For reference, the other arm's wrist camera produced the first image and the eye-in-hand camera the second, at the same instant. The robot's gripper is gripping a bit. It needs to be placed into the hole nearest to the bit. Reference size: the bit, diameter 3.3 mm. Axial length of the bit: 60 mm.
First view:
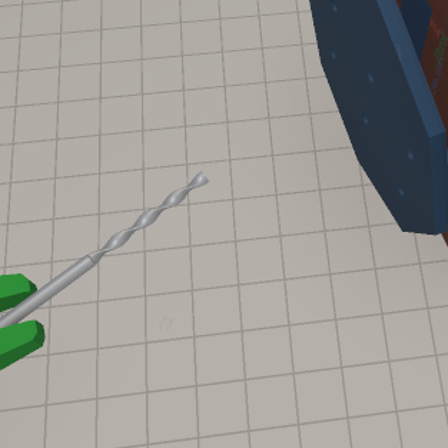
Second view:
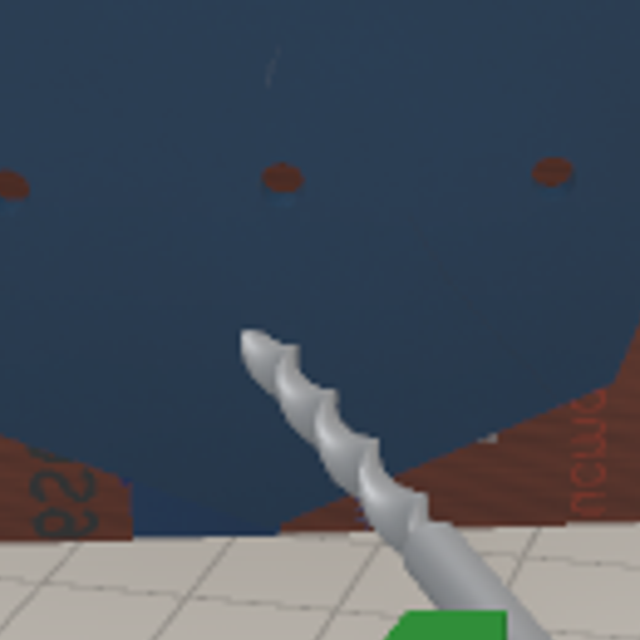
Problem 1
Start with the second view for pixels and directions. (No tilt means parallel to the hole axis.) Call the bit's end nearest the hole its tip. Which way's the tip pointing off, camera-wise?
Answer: Away from the camera.
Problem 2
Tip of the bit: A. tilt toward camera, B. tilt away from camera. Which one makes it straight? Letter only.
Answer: A
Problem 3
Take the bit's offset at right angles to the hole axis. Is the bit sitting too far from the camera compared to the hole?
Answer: No
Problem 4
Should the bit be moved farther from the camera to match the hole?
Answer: Yes
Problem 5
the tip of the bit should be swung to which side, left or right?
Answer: right
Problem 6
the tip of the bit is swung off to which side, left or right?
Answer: left
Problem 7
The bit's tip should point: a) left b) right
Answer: b
